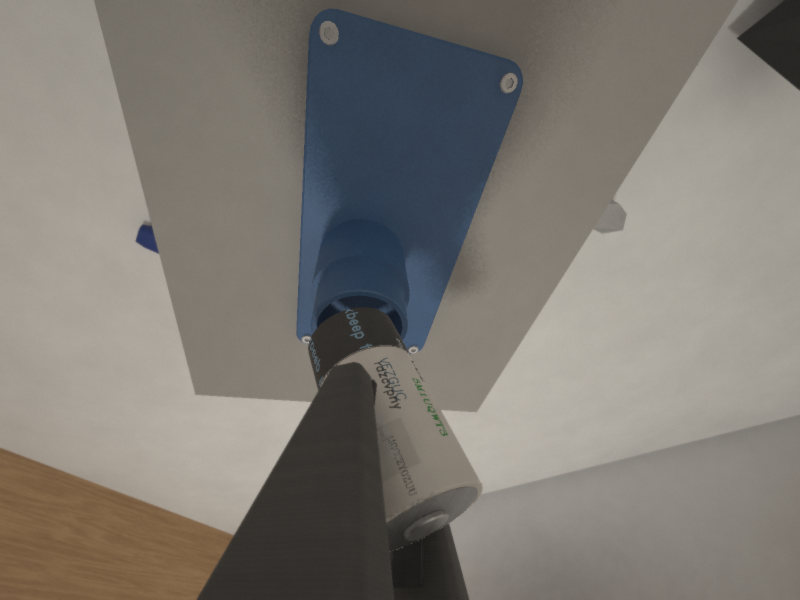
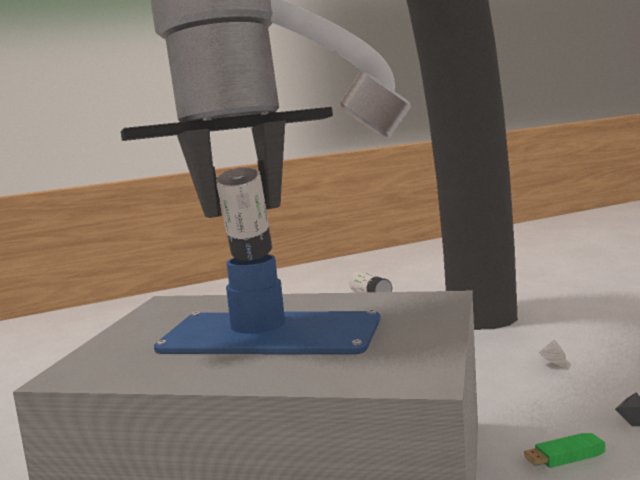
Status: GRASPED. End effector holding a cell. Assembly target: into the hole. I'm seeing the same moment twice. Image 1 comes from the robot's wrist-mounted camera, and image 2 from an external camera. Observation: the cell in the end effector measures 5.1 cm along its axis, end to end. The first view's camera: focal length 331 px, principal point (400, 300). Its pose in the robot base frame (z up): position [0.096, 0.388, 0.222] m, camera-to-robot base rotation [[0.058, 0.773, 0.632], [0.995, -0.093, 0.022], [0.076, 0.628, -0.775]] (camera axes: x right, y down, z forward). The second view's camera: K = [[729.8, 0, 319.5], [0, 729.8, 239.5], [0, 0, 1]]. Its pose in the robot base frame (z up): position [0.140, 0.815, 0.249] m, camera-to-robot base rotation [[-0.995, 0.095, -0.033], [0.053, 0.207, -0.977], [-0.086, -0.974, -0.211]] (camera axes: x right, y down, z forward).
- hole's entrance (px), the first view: (360, 328)
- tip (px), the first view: (352, 340)
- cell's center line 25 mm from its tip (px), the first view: (380, 411)
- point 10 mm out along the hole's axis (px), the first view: (359, 353)
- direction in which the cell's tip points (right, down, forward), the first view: [-0.38, -0.61, 0.70]
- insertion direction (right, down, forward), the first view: [-0.08, -0.63, 0.77]
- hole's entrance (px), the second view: (250, 259)
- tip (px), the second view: (251, 249)
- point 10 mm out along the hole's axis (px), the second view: (249, 243)
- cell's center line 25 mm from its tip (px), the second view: (244, 214)
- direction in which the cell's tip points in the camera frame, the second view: [0.12, 0.86, 0.50]
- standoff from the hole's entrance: 5.7 mm
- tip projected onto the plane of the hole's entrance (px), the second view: (252, 258)
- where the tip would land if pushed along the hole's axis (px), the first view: (353, 327)
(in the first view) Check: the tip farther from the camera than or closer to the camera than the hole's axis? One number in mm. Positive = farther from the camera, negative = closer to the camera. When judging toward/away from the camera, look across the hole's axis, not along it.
-0.6
